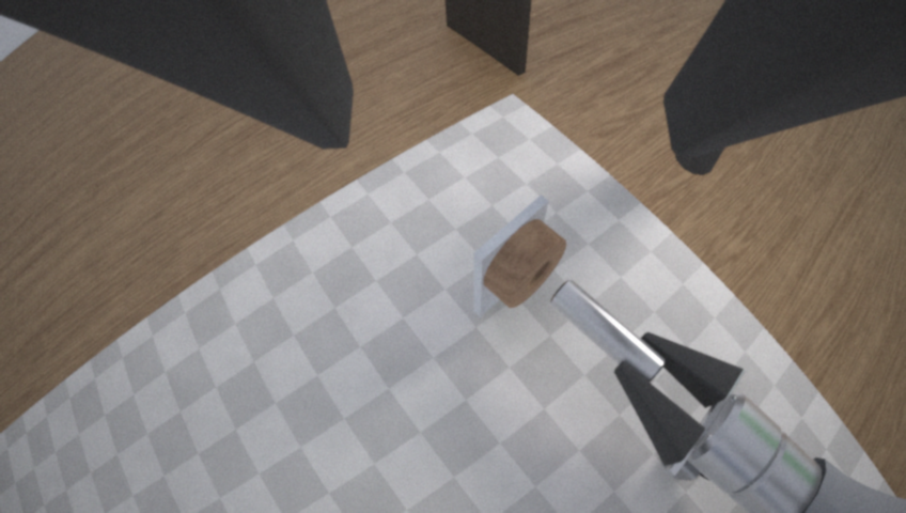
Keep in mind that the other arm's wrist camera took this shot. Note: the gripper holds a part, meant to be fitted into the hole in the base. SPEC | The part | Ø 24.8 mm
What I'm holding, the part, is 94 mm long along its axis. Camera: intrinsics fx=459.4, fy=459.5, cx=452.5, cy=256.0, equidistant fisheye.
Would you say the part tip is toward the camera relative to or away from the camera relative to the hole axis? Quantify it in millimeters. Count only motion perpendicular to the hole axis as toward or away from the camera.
Hard to tell from this view: somewhere between 11 mm toward and 5 mm away. I'd look again from closer, or from another side.
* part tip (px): [559, 290]
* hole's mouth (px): [540, 274]
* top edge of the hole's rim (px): [551, 262]
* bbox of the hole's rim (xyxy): [529, 261, 551, 287]
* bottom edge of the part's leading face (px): [550, 301]
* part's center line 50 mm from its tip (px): [610, 334]
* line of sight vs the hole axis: 77.6°
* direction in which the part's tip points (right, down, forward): [-0.69, -0.62, 0.38]
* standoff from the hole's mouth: 19 mm
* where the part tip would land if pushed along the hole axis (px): [540, 274]
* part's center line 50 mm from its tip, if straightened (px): [610, 334]
